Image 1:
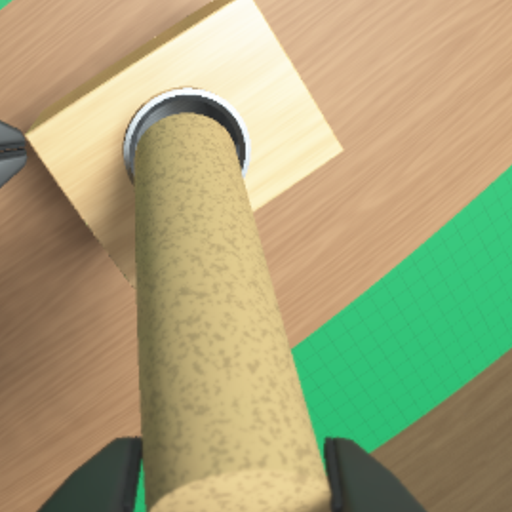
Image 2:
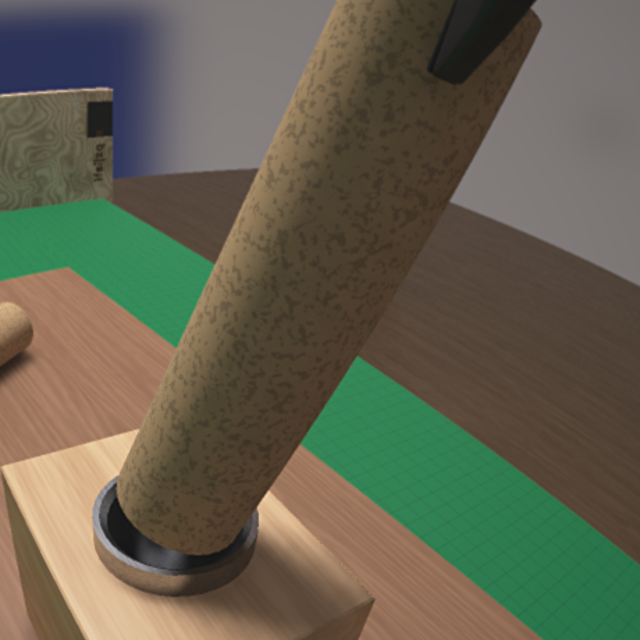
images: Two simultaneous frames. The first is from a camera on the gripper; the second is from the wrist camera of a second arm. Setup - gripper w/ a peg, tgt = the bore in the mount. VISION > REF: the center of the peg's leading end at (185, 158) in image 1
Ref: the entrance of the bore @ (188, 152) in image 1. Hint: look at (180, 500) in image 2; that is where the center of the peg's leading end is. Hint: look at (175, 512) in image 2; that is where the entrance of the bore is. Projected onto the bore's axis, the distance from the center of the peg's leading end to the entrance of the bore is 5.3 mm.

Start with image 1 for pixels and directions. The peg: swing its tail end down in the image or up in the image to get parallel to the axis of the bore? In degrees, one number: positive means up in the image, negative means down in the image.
+19
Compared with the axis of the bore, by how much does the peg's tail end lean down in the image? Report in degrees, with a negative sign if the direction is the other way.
+19
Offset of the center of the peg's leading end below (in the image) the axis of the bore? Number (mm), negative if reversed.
+0.8
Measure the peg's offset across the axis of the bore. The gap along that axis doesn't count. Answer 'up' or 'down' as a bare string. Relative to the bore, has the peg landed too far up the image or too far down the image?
down
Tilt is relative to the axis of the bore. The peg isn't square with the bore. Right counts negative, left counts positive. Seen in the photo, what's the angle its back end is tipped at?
3°
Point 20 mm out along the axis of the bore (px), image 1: (197, 165)
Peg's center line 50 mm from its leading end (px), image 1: (199, 262)
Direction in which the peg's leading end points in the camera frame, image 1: [-0.14, -0.42, 0.90]
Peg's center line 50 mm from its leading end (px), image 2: (277, 327)
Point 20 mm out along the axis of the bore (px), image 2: (179, 446)
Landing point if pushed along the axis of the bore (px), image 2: (179, 517)
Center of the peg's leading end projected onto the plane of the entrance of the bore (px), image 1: (183, 155)
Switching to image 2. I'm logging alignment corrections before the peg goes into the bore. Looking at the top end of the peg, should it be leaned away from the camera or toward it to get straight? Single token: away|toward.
away
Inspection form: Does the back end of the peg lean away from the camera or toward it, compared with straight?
The back end leans 4° toward the camera.
